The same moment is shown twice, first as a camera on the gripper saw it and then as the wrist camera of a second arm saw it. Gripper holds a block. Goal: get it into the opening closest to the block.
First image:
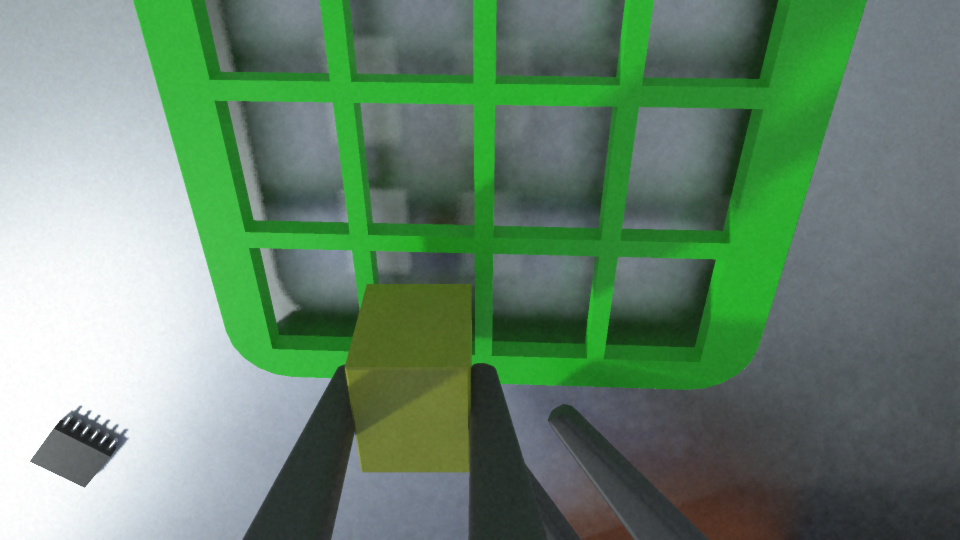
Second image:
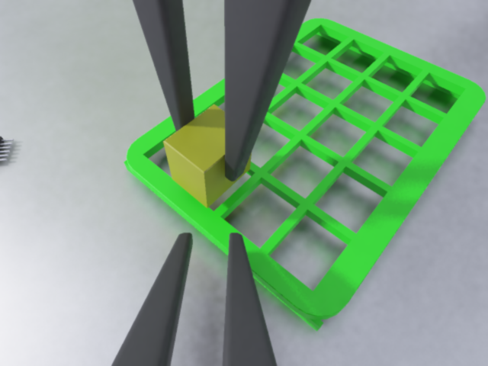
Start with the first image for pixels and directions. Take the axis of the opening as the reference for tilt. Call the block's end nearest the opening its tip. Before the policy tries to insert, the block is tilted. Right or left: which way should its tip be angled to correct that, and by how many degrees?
Right, 3 degrees
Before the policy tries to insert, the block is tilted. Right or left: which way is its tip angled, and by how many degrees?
Left, 3 degrees
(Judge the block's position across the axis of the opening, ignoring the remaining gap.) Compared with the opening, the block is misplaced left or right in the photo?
Right
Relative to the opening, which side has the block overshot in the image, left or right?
Right
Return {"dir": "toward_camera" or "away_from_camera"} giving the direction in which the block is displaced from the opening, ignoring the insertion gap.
{"dir": "away_from_camera"}
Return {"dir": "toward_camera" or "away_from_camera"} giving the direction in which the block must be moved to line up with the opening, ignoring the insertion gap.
{"dir": "toward_camera"}
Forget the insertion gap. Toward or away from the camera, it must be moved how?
Toward the camera
